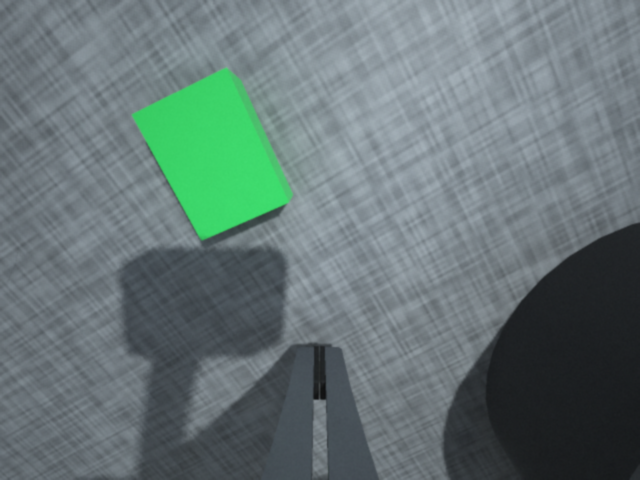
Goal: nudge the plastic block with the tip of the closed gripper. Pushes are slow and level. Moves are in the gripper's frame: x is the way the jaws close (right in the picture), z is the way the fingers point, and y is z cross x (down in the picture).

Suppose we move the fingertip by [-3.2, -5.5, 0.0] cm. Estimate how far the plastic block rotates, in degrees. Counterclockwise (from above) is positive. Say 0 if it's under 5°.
-31
